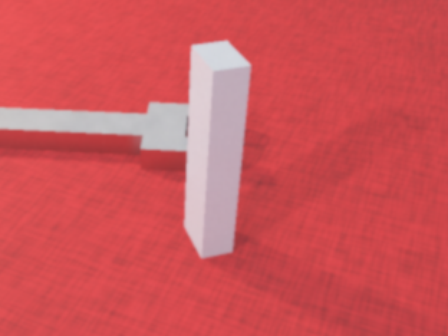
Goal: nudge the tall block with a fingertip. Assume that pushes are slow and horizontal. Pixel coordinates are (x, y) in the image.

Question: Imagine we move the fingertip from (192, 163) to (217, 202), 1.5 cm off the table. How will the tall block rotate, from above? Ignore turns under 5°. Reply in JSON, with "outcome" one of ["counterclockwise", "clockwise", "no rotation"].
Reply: {"outcome": "clockwise"}
